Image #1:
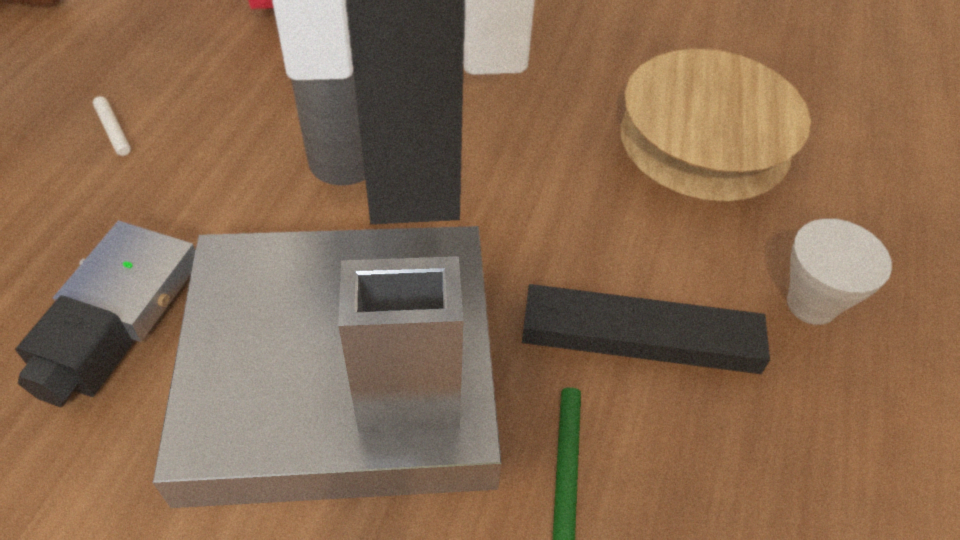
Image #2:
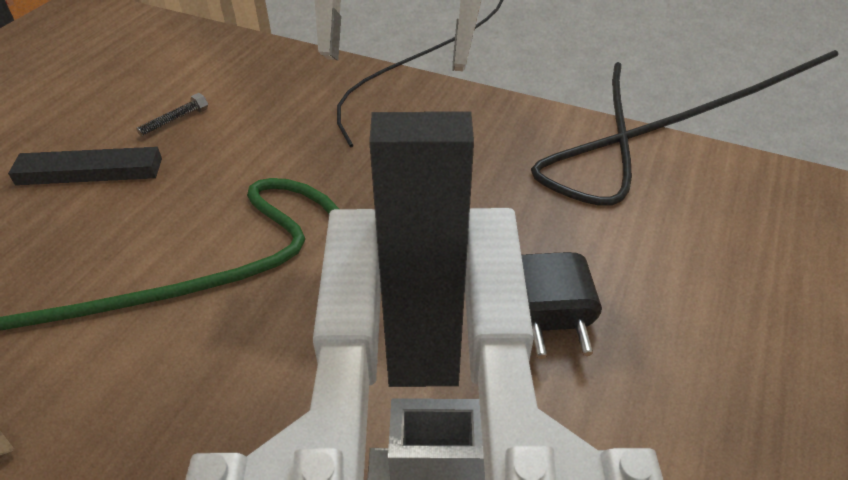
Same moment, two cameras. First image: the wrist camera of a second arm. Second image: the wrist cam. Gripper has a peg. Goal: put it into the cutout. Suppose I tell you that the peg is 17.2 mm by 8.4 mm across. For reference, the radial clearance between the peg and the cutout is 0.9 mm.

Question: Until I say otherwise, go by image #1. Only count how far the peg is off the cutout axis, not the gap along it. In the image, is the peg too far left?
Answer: No
